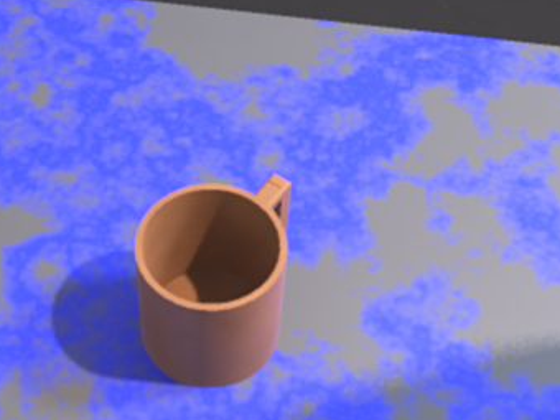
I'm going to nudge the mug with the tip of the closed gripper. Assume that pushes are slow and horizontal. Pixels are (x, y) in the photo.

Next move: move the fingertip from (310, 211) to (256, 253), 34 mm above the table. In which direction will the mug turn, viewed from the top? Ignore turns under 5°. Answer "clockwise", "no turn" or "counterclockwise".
no turn
